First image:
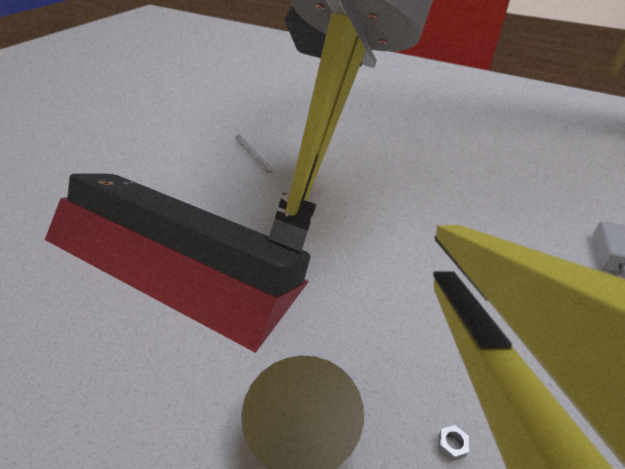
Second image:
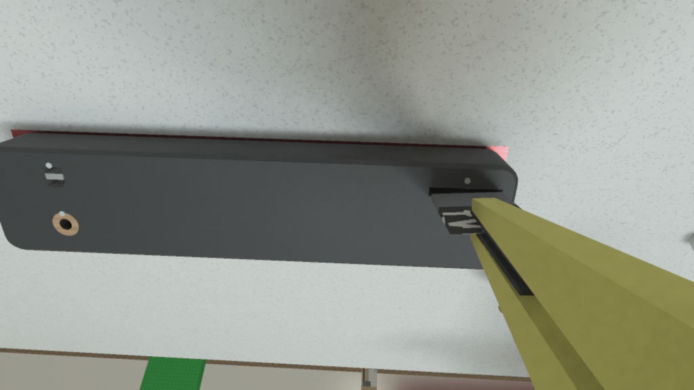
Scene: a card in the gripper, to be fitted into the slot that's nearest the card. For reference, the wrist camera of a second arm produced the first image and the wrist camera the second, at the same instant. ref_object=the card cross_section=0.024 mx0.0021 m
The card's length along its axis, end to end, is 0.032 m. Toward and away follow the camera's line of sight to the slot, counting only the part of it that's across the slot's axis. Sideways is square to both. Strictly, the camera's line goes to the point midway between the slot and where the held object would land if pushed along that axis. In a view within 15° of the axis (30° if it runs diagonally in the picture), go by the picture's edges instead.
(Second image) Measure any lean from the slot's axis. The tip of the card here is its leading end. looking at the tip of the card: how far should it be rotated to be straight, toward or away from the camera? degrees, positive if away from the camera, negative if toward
-5°

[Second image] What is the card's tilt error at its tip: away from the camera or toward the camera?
The tip is off by 5° away from the camera.

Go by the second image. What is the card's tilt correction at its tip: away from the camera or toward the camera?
The tip needs 5° toward the camera.

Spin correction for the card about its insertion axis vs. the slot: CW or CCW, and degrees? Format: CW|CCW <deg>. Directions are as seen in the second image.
CW 4

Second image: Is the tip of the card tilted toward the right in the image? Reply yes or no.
no

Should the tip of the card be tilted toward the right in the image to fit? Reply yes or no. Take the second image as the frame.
yes

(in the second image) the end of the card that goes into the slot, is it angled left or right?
left
